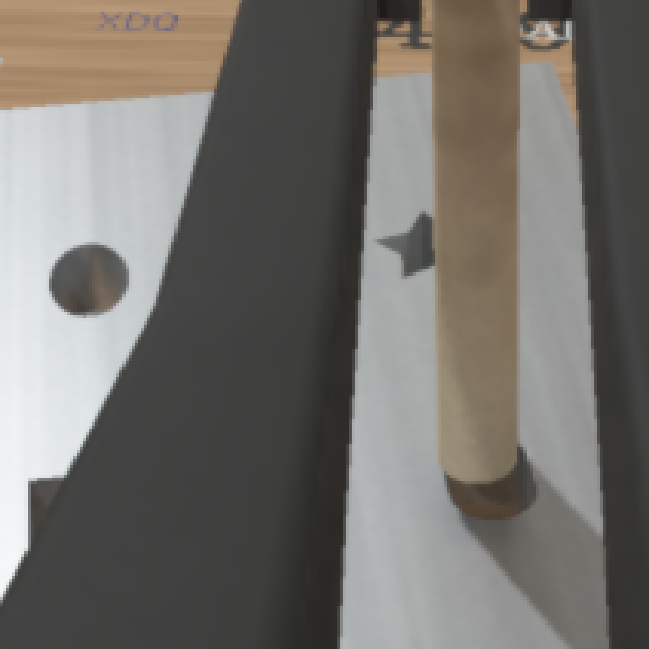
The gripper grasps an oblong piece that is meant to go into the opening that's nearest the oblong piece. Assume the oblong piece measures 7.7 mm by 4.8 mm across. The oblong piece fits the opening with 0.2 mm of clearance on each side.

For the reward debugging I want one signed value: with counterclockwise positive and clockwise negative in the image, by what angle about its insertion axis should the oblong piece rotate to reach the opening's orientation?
9°

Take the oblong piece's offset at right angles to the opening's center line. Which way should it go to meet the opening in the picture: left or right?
Right

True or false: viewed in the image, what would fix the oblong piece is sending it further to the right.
True

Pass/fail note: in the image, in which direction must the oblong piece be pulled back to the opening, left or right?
Right
